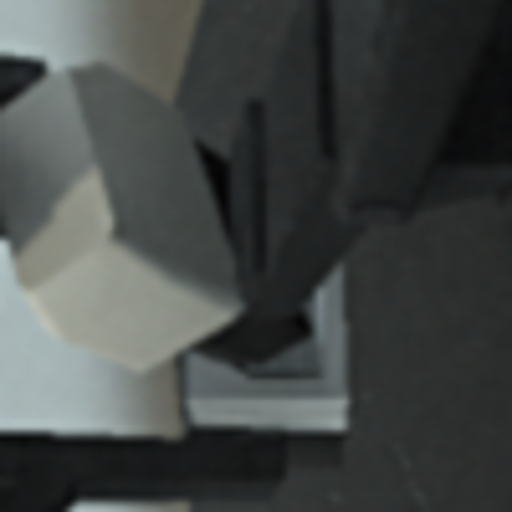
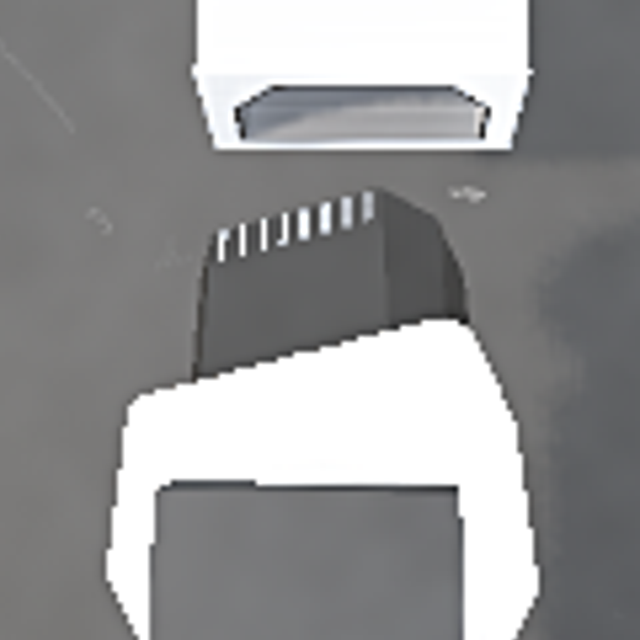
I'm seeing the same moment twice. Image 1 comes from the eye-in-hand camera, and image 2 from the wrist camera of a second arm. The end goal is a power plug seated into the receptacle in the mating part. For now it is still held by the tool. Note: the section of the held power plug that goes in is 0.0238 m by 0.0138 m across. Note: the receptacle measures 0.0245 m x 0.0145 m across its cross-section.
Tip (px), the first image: [241, 281]
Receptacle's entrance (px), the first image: [263, 288]
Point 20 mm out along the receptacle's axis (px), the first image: [257, 238]
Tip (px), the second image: [321, 258]
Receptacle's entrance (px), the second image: [362, 114]
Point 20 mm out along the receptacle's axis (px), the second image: [363, 314]
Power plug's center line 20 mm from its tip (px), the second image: [322, 436]
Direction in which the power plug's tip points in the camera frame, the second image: [-0.01, -0.56, 0.83]
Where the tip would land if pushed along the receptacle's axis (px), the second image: [322, 106]
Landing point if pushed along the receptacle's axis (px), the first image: [248, 316]
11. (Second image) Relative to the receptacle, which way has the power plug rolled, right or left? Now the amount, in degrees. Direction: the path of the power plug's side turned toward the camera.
Left, 19.4 deg
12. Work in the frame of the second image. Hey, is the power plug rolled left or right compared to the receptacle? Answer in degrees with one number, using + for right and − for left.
-19.4
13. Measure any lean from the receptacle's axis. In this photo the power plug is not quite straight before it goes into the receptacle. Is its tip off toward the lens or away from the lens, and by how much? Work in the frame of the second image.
Away from the lens, 29.3°
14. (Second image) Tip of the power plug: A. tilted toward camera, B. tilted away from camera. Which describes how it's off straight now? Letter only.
B
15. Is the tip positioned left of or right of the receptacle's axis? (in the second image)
Left
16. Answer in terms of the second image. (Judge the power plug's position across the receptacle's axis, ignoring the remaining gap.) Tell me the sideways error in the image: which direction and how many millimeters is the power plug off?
Left, 4 mm
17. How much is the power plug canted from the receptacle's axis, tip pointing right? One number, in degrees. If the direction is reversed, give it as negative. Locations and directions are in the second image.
-0.9
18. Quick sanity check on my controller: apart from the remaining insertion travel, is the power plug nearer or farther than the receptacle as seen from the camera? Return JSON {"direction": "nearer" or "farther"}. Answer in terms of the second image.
{"direction": "nearer"}
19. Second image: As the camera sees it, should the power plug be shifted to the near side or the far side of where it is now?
the far side
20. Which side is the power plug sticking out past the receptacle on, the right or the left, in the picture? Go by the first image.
left
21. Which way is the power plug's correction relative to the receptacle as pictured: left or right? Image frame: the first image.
Right
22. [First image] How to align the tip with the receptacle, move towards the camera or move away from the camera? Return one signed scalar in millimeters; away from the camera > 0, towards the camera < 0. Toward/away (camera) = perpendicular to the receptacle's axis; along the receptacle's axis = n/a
4
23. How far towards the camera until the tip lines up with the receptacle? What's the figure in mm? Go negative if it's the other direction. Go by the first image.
-4
